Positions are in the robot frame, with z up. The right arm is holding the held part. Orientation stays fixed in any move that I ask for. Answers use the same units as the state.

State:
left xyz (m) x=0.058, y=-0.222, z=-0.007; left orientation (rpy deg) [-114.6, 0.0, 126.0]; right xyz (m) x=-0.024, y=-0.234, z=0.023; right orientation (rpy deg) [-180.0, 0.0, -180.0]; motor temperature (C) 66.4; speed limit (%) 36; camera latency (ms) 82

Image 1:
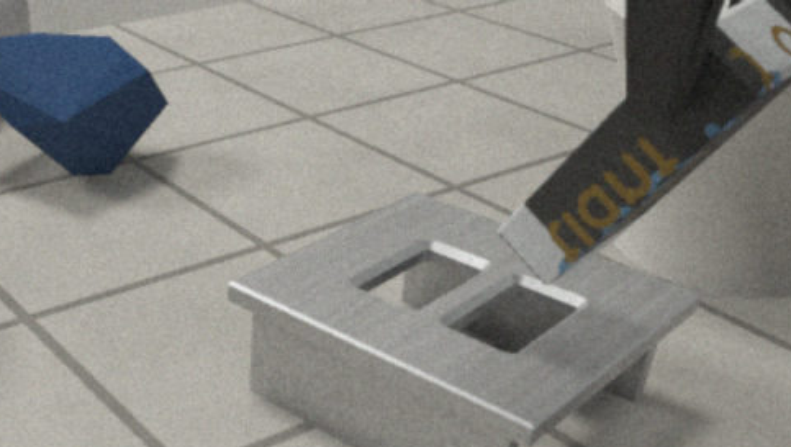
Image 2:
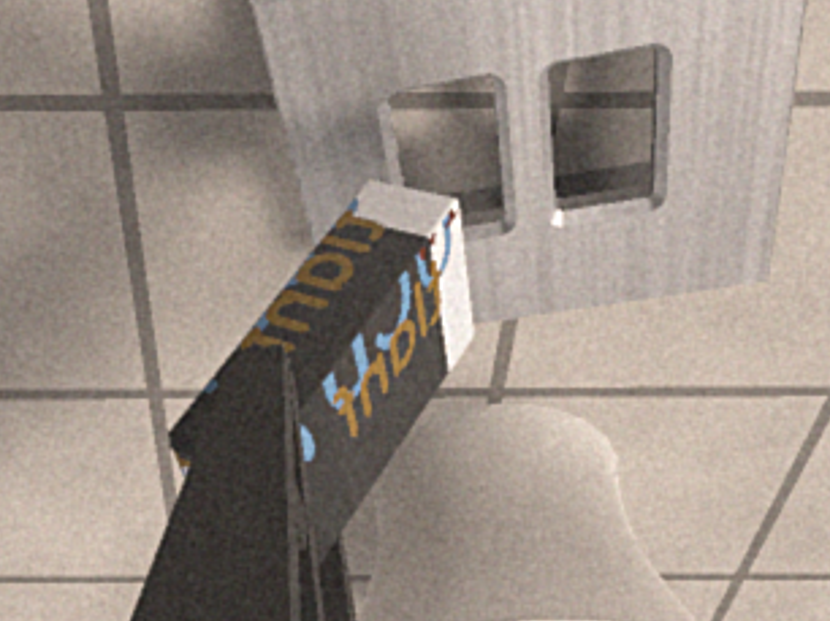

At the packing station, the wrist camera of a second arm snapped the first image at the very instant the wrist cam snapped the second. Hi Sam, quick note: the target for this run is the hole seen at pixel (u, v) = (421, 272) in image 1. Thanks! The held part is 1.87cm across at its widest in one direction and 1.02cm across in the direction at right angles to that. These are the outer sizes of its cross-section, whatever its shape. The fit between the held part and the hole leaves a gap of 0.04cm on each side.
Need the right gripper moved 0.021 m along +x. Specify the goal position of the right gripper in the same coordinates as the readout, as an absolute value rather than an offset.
x=-0.003, y=-0.234, z=0.023
